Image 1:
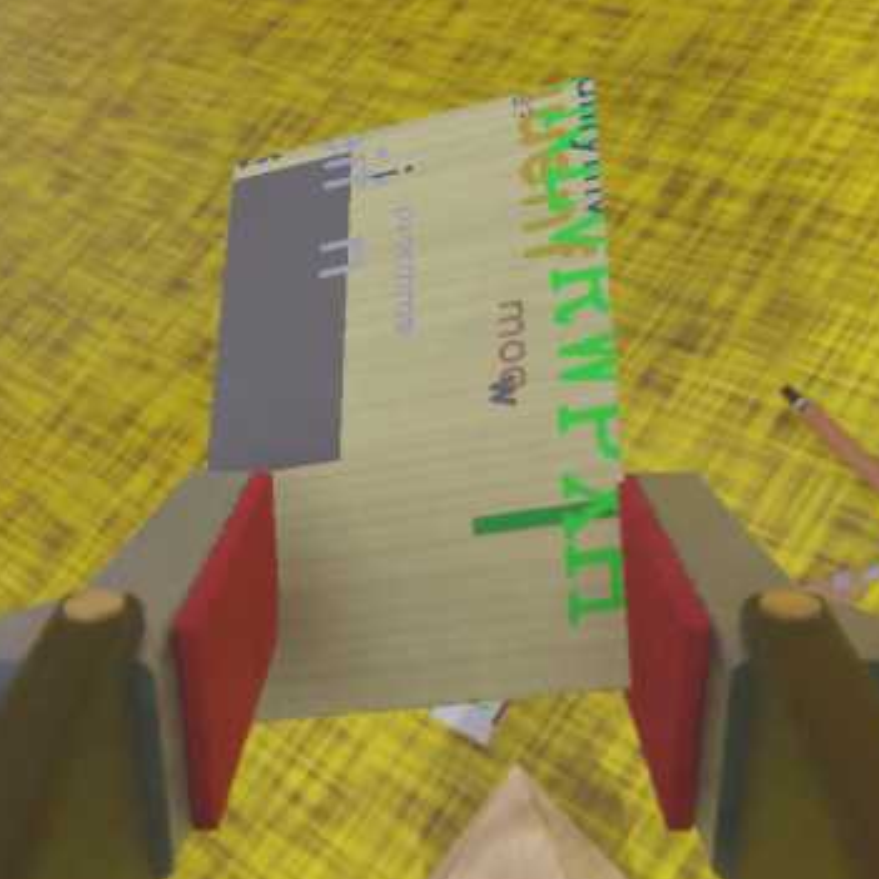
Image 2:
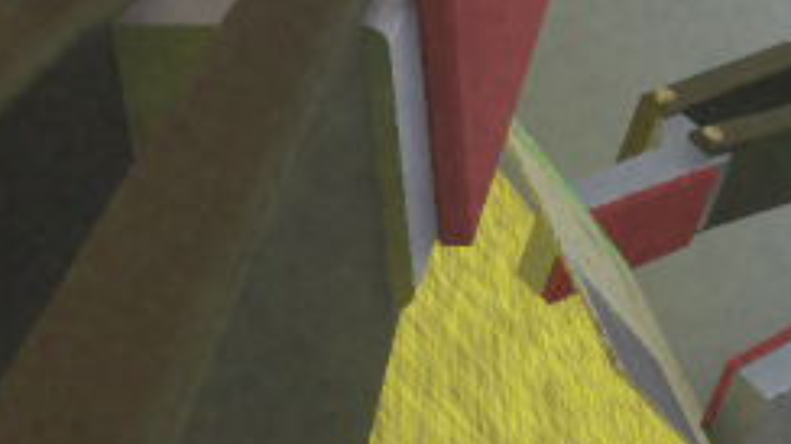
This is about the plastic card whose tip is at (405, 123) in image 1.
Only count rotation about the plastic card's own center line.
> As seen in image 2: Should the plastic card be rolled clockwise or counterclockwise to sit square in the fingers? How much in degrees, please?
counterclockwise, 18°
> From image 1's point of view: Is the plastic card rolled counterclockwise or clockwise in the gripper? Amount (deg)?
counterclockwise, 18°
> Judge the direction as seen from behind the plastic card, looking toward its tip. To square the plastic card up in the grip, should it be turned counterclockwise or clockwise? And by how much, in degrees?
clockwise, 18°
